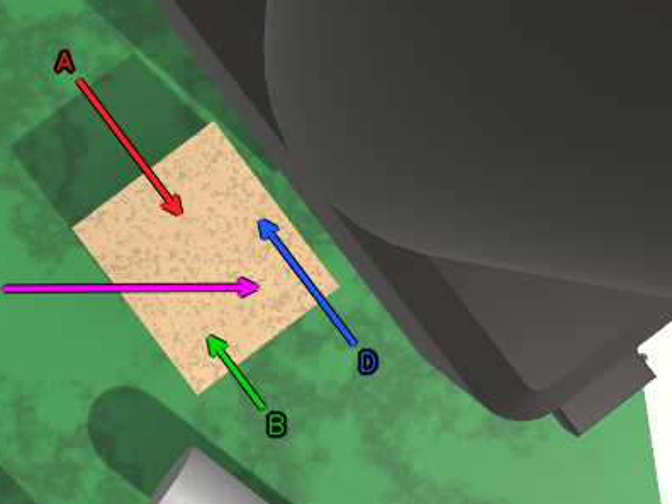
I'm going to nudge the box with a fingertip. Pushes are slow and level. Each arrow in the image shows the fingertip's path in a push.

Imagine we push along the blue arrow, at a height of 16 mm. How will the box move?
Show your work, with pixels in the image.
The push goes from (353, 343) to (261, 222).
In the image, it goes mostly up.
The center of mass is at (208, 255).
The push's line passes right of the center of mass.
Pushing up, right of the center of mass, turns it counterclockwise.
Answer: It slides, and turns counterclockwise by about 25° (seen from above).
